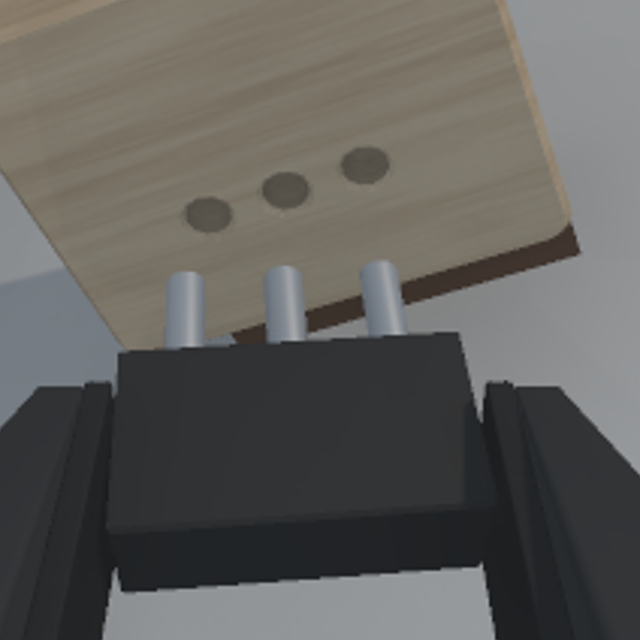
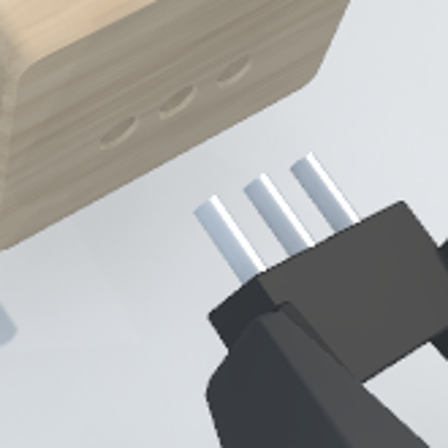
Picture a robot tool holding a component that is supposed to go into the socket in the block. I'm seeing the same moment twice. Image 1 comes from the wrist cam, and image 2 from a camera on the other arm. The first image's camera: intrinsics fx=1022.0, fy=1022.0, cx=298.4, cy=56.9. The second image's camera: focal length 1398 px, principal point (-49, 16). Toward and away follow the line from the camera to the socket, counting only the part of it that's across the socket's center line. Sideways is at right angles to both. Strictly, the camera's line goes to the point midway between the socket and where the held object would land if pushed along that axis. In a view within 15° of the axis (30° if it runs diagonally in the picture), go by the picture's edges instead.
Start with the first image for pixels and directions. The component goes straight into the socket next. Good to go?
Not yet. Tilt the component's rear end 2.8 deg left and 7.5 deg toward the camera, pivoting on its leading end. Twist it 21.0 deg counterclockwise, as seen from its rear end. Shift the component 1.7 mm away from the camera. Then push it straight in.
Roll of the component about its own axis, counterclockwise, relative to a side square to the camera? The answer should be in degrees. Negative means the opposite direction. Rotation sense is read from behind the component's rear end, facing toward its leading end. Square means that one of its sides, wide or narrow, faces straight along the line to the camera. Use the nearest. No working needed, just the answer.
-2.7
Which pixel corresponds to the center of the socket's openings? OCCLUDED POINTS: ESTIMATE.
(285, 194)
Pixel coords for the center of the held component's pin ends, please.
(282, 278)
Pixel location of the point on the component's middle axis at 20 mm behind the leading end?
(301, 513)
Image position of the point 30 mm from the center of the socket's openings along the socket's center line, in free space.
(292, 470)
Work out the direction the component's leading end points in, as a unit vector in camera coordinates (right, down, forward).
[-0.08, -0.63, 0.77]
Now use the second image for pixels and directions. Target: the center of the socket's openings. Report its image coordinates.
(178, 101)
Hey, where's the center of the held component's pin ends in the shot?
(255, 182)
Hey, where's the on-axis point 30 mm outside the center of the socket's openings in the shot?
(355, 321)
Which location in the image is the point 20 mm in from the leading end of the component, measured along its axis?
(371, 346)
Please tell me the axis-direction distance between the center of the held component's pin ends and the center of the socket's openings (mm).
12.9 mm
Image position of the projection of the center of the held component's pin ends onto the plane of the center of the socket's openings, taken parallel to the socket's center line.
(182, 92)
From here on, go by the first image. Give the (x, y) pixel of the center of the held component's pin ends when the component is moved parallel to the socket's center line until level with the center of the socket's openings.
(280, 180)
